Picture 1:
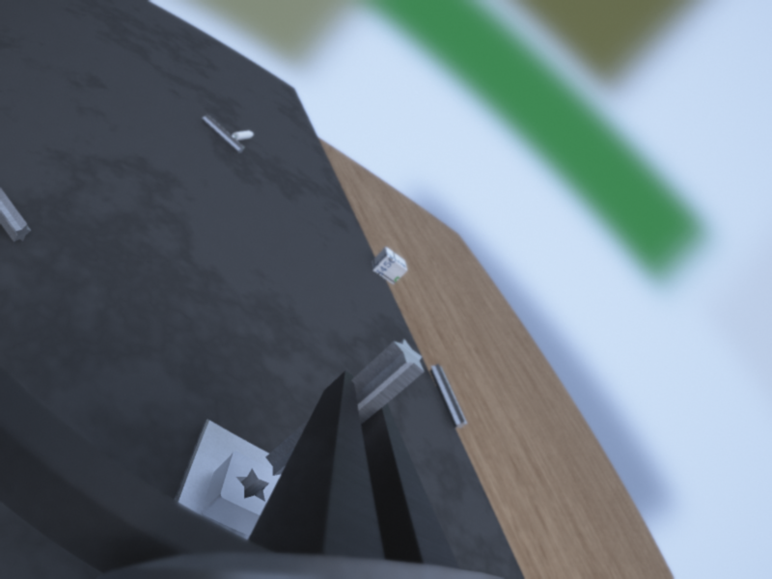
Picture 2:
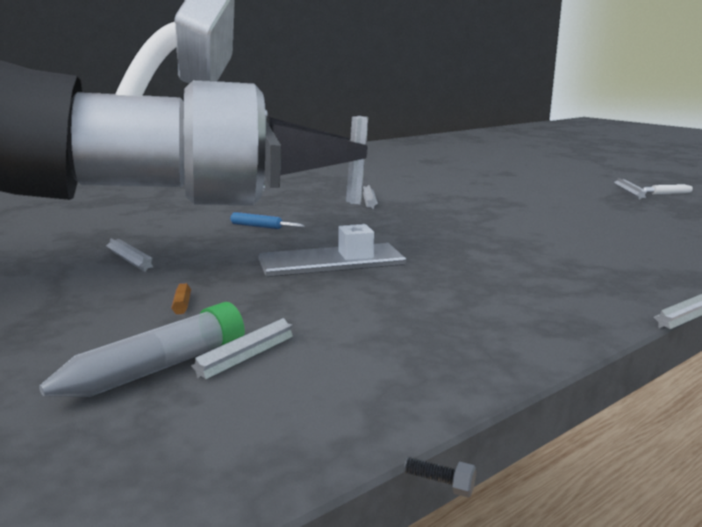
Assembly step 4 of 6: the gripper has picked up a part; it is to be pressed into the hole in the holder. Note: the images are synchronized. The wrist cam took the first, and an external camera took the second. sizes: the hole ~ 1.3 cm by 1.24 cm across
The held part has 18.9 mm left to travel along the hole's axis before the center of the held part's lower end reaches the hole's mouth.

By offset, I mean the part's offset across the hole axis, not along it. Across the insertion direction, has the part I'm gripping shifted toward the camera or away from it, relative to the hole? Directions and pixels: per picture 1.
It has shifted toward the camera.
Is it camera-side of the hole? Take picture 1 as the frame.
Yes.
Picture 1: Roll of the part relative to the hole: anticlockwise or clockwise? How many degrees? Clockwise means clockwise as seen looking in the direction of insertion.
clockwise, 3.1°
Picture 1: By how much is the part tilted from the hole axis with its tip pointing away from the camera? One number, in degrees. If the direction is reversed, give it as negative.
-4.2
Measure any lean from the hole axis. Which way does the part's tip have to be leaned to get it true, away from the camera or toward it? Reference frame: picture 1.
Away
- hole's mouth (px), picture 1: (253, 485)
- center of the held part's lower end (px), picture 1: (280, 466)
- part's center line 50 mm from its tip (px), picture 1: (392, 370)
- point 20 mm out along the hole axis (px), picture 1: (282, 461)
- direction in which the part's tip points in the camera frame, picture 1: [-0.68, 0.67, 0.31]
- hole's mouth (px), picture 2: (355, 229)
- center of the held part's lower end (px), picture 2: (354, 202)
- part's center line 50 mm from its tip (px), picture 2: (360, 127)
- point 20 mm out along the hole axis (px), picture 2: (356, 200)
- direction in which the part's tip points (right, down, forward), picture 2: [-0.08, 0.94, 0.34]
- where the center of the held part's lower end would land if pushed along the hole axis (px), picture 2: (353, 229)
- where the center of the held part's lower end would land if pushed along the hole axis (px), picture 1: (252, 488)
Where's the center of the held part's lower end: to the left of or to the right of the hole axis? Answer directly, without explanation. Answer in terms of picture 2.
left
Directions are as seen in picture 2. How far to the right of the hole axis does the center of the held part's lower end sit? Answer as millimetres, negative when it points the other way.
-1.3
